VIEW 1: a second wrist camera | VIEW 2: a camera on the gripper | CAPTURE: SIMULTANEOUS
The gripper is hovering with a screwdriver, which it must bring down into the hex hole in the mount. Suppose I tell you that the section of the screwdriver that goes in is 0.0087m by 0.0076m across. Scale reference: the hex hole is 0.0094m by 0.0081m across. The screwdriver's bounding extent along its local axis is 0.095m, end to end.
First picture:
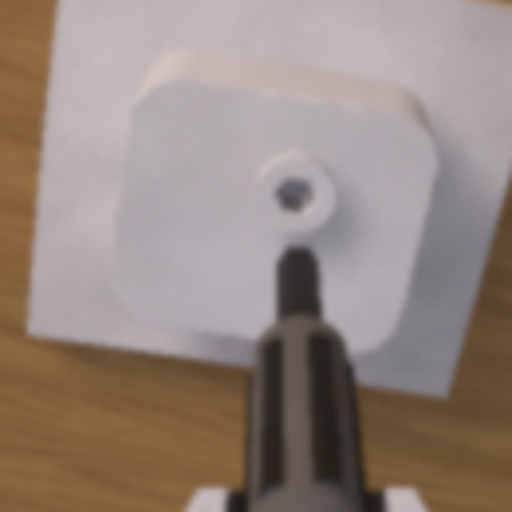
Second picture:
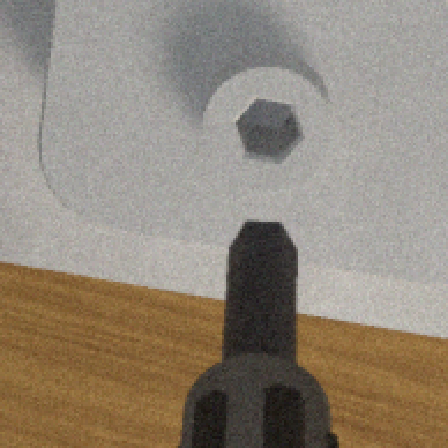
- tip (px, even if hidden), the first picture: (297, 261)
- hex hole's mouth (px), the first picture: (295, 197)
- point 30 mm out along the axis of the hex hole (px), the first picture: (295, 248)
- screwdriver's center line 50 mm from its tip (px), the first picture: (301, 385)
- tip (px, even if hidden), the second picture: (263, 246)
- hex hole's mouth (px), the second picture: (267, 130)
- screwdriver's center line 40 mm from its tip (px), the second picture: (257, 417)
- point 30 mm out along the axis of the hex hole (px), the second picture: (267, 229)
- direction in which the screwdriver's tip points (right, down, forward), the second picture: [0.01, -0.66, 0.75]
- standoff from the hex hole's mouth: 35.6 mm
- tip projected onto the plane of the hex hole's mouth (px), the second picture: (263, 127)
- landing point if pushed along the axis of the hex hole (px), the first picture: (297, 198)

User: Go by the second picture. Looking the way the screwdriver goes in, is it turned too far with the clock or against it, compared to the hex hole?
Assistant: Against it

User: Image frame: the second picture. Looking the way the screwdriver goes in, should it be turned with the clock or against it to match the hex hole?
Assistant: With it

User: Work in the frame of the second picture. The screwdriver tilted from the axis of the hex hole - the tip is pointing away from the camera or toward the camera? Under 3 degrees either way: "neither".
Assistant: neither

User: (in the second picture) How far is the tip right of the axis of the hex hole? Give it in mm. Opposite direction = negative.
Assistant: -0.6

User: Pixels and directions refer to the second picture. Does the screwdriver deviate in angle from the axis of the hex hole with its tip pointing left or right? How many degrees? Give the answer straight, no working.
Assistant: right, 1 degree
